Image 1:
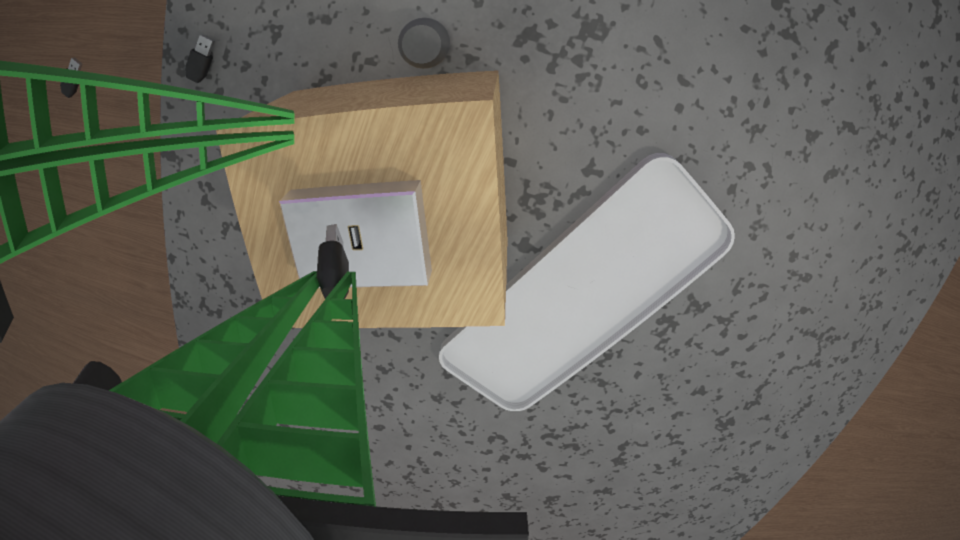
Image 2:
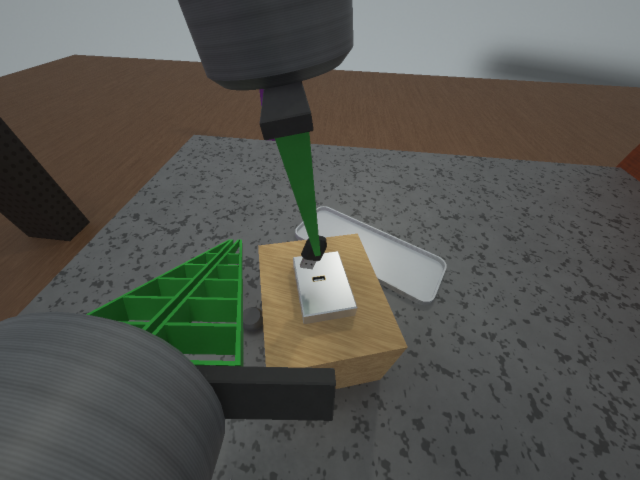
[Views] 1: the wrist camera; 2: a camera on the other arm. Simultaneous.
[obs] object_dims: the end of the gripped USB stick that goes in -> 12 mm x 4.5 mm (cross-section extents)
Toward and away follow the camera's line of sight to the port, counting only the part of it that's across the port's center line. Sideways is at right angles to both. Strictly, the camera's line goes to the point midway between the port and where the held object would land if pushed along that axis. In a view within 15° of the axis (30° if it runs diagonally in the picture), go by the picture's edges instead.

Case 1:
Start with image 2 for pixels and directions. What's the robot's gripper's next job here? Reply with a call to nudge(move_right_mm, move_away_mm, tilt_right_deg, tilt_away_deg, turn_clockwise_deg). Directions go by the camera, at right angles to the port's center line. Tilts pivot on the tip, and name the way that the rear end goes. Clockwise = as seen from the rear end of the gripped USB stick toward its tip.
nudge(12.5, 3.5, -18, -16, 0)
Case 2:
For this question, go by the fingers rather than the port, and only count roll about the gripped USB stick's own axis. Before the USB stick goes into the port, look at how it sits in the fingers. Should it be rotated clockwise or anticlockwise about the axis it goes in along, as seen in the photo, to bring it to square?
It should be rotated clockwise.
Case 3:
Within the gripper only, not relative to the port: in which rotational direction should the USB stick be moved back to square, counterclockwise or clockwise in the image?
Clockwise
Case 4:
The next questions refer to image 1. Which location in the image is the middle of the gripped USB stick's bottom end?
(335, 233)
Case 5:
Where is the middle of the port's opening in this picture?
(355, 237)
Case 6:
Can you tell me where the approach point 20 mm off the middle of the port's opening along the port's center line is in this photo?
(343, 258)
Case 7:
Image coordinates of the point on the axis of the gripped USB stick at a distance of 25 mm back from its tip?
(333, 279)
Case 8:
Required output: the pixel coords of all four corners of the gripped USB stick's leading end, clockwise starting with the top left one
(326, 225), (336, 223), (343, 242), (333, 244)
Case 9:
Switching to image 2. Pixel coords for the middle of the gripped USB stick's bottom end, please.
(306, 267)
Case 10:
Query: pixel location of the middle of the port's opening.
(318, 278)
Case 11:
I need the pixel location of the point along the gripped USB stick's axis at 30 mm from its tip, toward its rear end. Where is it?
(318, 240)
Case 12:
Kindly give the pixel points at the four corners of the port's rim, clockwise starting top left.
(312, 277), (324, 275), (325, 279), (313, 281)
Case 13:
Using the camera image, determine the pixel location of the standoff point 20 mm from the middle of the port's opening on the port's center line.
(319, 266)
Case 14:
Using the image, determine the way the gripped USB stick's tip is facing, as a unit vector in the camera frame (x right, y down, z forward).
[-0.35, 0.79, 0.50]
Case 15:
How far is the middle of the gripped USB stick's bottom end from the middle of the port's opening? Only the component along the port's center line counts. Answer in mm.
22.1 mm
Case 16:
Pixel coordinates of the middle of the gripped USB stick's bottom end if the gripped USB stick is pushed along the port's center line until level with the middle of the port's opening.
(305, 280)
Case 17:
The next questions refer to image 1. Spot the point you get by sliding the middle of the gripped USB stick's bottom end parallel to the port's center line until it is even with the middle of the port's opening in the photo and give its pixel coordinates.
(349, 213)
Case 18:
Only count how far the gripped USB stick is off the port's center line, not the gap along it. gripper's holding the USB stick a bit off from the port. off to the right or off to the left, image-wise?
to the left
